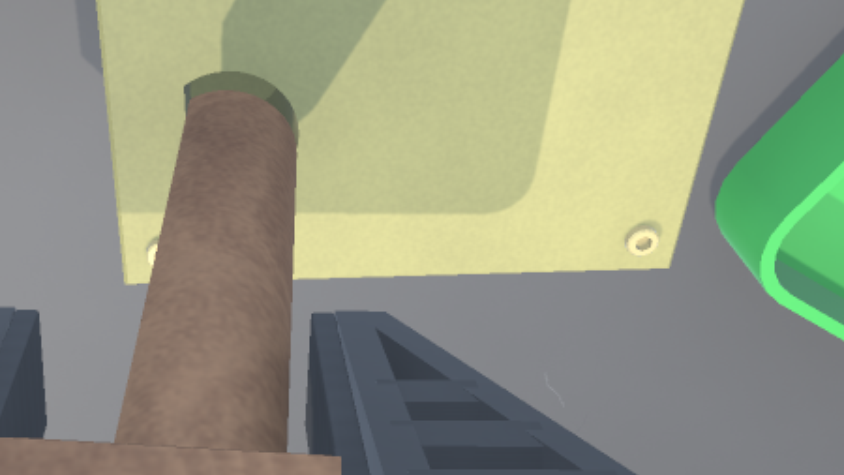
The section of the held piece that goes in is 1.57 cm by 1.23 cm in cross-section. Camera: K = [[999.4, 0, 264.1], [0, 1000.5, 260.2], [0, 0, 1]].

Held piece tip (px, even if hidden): (229, 148)
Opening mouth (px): (229, 136)
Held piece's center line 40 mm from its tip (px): (195, 388)
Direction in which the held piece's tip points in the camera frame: [0.04, -0.59, 0.80]
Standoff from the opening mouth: 0.007 m
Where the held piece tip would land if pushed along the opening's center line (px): (228, 121)
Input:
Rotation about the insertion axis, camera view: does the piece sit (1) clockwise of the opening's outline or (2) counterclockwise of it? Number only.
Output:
1
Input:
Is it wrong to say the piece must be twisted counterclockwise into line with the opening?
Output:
No
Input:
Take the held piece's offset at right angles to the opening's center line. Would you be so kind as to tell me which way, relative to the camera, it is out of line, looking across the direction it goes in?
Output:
Toward the camera
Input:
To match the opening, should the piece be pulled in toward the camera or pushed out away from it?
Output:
Pushed out
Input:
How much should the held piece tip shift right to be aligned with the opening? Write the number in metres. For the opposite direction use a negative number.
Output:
0.000
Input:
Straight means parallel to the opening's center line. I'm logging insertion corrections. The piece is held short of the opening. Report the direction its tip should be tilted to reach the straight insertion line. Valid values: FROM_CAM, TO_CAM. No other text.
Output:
FROM_CAM
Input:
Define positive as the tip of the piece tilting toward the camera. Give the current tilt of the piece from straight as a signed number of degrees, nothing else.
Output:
2
